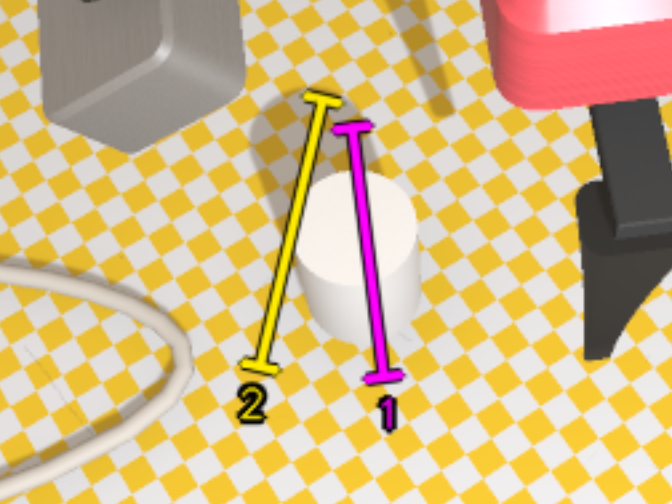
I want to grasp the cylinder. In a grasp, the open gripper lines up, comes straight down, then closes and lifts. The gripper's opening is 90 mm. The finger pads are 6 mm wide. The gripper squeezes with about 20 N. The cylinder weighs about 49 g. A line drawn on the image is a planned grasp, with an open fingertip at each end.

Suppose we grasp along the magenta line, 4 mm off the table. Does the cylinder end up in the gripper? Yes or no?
Yes
